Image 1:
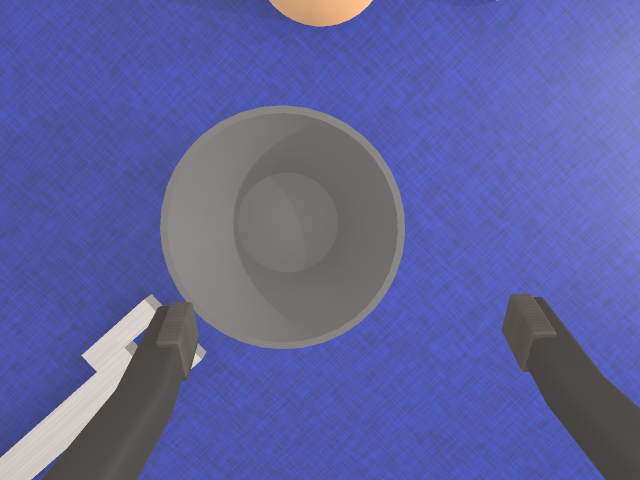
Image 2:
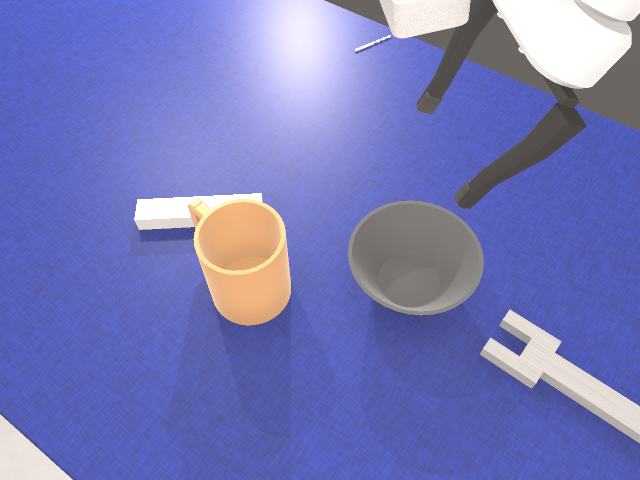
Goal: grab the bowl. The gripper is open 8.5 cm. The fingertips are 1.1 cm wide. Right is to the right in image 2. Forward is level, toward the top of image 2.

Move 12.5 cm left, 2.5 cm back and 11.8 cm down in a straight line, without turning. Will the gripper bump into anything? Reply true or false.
false
